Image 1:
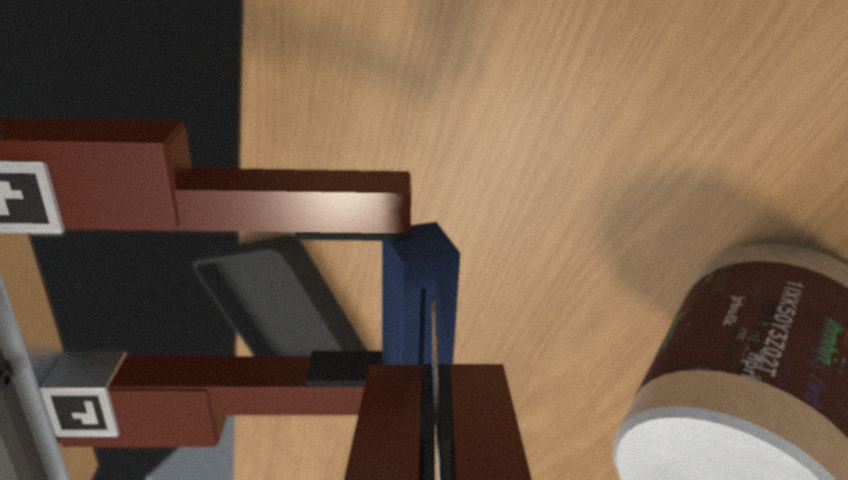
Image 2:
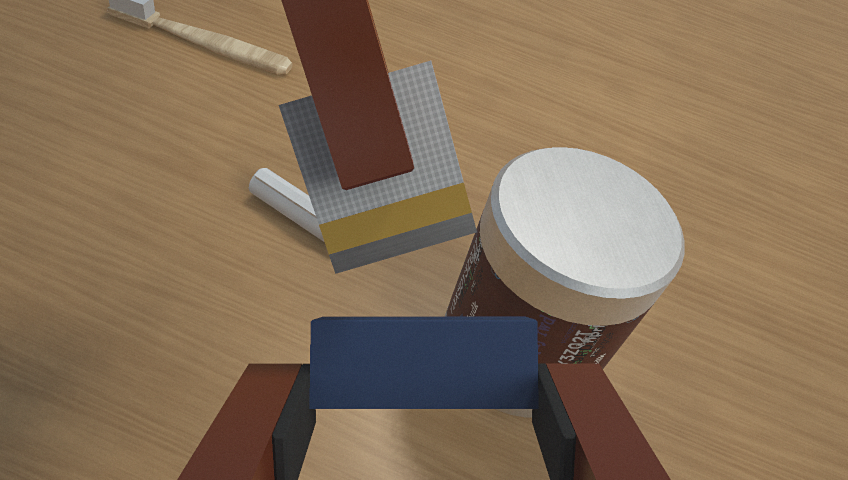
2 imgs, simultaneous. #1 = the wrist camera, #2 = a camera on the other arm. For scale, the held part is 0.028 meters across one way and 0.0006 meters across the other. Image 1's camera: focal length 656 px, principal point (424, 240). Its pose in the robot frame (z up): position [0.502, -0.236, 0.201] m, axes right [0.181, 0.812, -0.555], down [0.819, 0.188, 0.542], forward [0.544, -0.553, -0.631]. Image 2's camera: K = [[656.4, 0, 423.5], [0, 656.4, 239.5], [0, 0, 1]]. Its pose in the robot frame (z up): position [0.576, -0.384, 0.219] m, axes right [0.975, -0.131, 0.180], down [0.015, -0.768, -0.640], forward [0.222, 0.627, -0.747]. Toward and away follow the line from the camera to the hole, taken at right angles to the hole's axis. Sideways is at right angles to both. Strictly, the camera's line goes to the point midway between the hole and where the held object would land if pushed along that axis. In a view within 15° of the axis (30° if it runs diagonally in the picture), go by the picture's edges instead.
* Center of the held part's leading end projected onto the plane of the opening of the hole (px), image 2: (406, 318)
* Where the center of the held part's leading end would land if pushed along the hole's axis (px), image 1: (417, 324)
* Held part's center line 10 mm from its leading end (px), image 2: (391, 203)
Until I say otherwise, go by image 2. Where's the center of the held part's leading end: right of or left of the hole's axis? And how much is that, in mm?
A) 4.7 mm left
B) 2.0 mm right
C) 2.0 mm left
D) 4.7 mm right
A
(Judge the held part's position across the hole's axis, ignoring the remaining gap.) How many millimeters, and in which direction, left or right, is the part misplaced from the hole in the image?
4.7 mm, left
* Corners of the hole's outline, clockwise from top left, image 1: (421, 289), (427, 288), (423, 385), (418, 386)
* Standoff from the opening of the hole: 12.5 mm
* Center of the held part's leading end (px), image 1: (436, 357)
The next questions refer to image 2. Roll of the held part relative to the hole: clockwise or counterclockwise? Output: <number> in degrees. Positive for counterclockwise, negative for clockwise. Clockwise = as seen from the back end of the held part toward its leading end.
2
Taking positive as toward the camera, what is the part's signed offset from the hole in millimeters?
+1.3 mm
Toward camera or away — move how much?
1.3 mm away from the camera.
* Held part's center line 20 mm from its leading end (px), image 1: (436, 401)
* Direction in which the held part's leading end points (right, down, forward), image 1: [0.01, -0.24, 0.97]
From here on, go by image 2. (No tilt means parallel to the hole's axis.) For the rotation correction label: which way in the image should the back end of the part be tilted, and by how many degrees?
Right, 16°
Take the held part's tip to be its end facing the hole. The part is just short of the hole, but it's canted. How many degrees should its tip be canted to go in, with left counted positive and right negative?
+16°
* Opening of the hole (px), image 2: (431, 318)
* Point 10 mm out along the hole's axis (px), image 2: (431, 265)
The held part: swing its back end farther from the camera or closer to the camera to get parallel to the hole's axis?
Farther
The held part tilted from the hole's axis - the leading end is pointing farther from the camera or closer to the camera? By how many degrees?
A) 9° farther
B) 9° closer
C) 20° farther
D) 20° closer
C
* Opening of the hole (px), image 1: (422, 339)
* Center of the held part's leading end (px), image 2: (406, 252)
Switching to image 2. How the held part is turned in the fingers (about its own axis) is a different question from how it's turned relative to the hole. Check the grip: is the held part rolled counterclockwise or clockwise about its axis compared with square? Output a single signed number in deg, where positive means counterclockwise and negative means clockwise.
2
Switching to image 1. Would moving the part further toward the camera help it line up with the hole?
No
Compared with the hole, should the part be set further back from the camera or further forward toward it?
Further back
